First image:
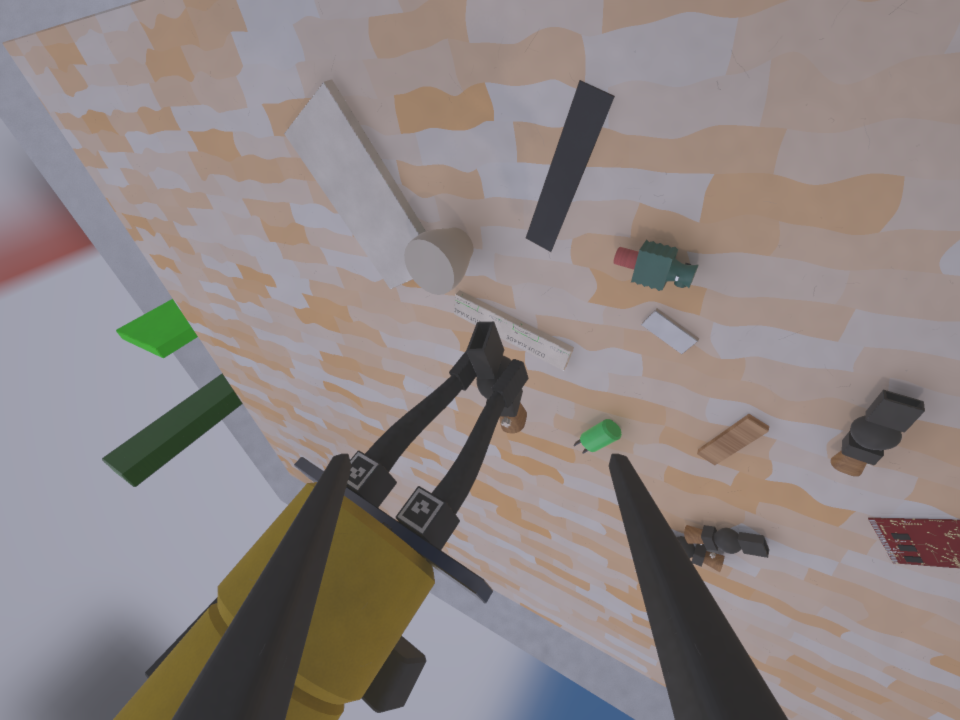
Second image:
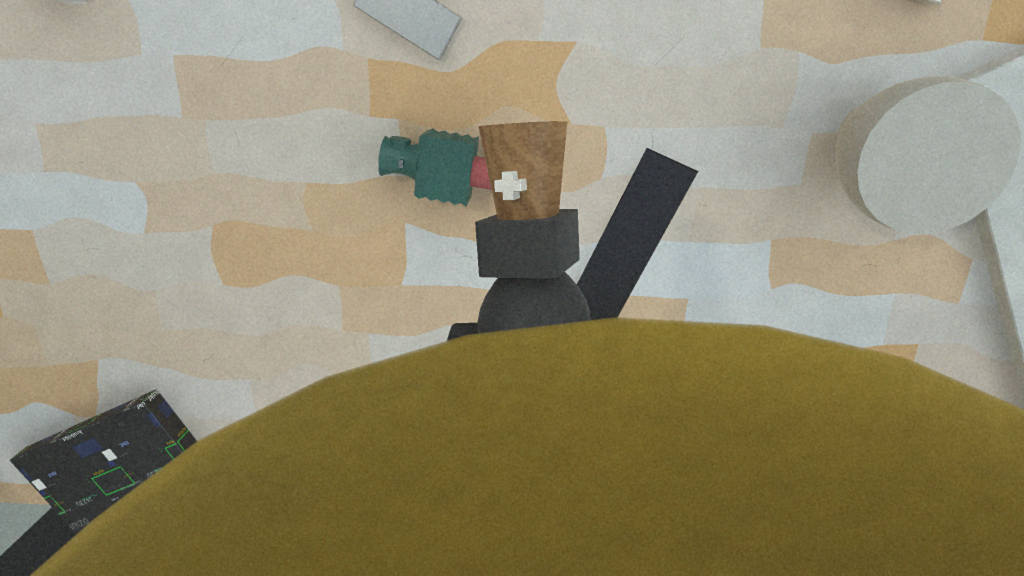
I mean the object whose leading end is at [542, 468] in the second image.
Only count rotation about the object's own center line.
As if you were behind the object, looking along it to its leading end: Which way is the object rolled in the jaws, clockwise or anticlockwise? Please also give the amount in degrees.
Clockwise, 20 deg

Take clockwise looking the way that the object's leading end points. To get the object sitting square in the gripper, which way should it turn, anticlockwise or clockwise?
Anticlockwise
